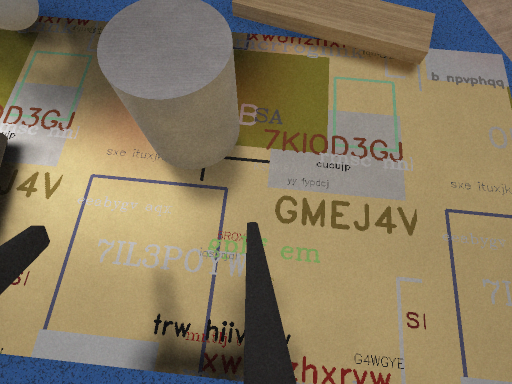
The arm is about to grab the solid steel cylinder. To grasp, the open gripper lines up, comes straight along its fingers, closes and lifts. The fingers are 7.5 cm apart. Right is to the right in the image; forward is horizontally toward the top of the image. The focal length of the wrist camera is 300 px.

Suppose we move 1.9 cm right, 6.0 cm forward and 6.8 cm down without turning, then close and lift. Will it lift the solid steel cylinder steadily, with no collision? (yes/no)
no

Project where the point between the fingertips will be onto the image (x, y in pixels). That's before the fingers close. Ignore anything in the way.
(221, 163)
